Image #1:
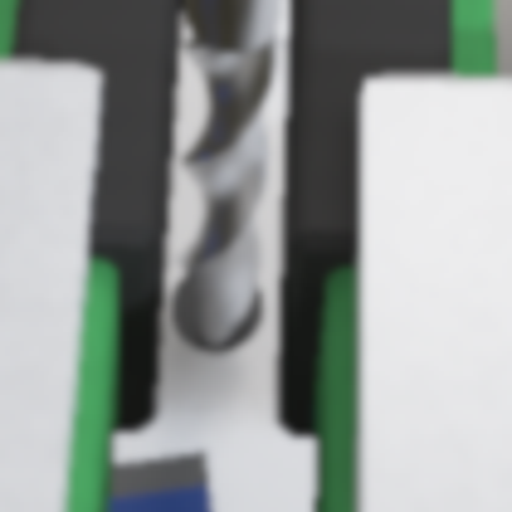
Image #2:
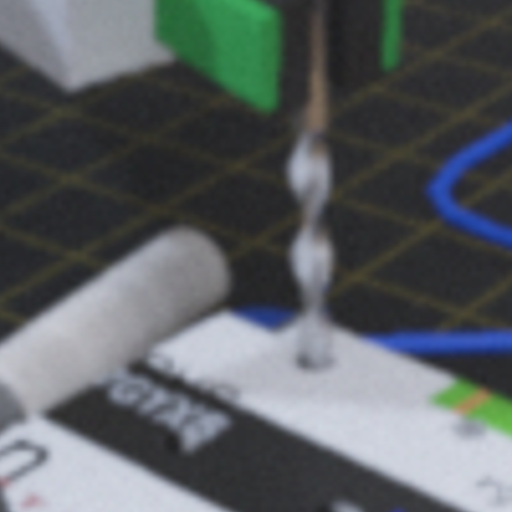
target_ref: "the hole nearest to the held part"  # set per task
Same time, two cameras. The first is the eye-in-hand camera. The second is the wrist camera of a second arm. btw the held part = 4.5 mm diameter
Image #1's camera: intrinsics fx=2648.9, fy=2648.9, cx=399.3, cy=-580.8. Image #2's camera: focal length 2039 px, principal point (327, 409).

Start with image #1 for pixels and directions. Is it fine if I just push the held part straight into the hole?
Yes. It's lined up and straight, so slide it straight in.
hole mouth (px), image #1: (217, 307)
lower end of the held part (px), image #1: (215, 305)
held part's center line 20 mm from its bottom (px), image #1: (226, 131)
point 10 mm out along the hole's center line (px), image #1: (220, 224)
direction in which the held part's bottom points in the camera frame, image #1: [-0.08, 0.67, 0.74]
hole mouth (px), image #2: (314, 360)
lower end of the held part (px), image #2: (314, 359)
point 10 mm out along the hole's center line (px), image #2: (312, 289)
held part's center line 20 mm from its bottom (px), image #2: (310, 214)
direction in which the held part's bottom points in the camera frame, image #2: [0.02, 0.84, 0.54]
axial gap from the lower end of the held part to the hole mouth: 0.0 cm
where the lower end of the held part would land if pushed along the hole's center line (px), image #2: (314, 360)
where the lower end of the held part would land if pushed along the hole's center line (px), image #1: (215, 306)
